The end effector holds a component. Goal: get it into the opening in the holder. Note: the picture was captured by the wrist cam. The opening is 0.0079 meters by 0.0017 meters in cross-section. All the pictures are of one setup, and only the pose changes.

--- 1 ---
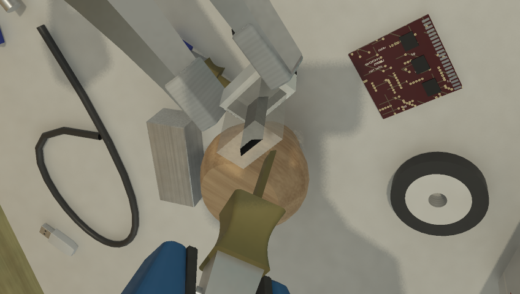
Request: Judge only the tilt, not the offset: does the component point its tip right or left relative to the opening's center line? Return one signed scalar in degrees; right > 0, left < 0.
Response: 9
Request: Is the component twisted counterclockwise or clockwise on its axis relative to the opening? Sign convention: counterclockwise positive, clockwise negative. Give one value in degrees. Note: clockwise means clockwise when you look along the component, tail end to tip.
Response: 18
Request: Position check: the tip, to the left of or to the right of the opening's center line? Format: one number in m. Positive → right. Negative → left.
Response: 0.0048
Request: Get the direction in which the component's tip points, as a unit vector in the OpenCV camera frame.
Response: [0.26, -0.74, 0.62]

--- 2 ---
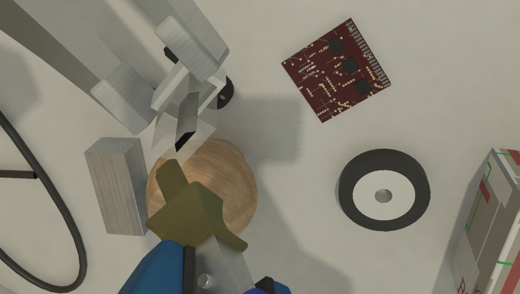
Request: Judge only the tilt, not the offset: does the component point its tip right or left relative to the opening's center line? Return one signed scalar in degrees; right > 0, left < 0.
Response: -21
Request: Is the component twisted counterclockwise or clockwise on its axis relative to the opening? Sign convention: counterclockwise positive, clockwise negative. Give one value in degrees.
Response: -18
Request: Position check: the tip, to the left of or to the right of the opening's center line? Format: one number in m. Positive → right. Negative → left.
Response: -0.0034
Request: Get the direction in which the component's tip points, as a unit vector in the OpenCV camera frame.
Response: [-0.43, -0.58, 0.69]

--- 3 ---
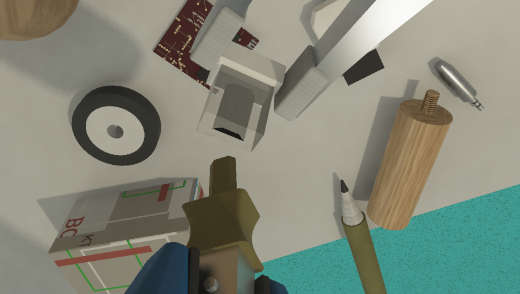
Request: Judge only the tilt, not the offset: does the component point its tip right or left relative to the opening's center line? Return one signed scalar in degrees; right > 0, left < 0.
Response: -11
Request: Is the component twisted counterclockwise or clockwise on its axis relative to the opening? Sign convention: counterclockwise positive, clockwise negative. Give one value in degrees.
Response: 43
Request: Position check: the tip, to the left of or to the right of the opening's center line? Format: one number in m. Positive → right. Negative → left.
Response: 0.0000
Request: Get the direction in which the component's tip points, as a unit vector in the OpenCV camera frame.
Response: [-0.06, -0.67, 0.74]

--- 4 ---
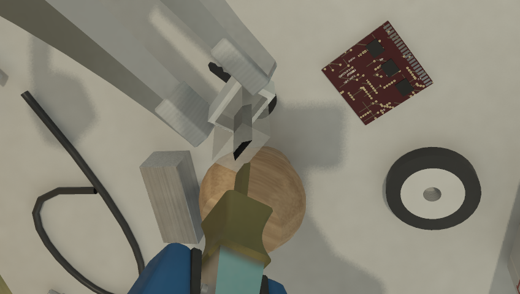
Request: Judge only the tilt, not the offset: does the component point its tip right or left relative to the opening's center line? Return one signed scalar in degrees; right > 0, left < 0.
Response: 5
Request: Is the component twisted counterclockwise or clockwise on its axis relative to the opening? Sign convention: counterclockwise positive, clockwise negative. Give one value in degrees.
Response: 3
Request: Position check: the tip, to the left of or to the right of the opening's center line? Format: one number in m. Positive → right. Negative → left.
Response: 0.0004
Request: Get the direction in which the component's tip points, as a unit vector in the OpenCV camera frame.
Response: [0.05, -0.61, 0.79]

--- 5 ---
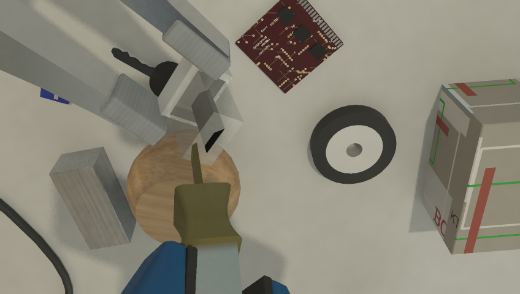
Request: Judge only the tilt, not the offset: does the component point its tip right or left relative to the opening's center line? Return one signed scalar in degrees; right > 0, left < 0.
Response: 6
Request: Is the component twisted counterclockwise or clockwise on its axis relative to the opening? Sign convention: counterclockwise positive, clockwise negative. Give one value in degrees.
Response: 27
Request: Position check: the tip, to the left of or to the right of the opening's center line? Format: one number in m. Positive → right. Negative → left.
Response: -0.0046
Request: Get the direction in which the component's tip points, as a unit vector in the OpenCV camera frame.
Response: [-0.21, -0.69, 0.69]
